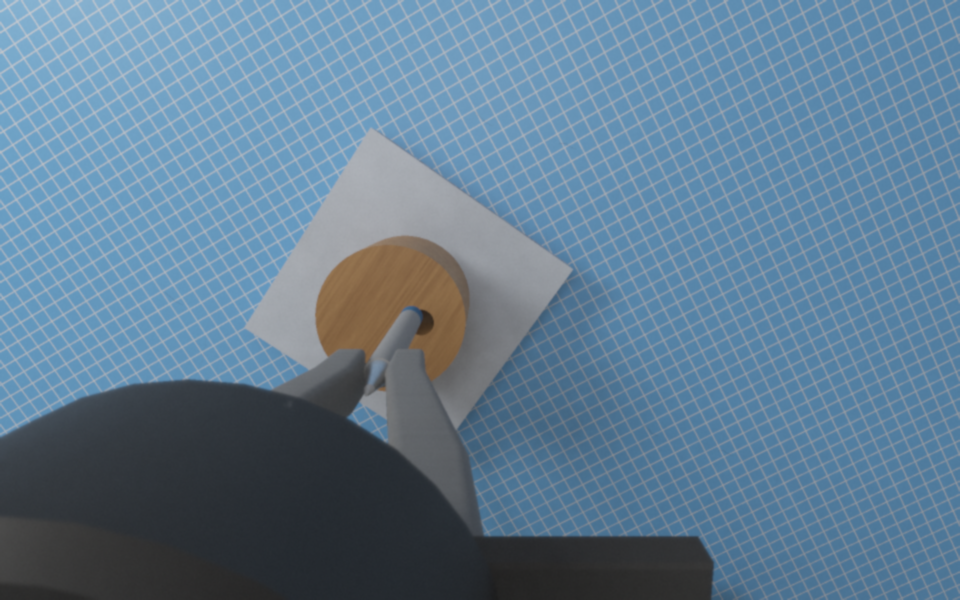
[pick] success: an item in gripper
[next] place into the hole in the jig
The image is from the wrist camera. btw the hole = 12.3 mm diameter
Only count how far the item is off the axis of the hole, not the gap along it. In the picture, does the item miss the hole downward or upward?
It misses upward in the picture.

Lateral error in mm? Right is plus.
2.0 mm
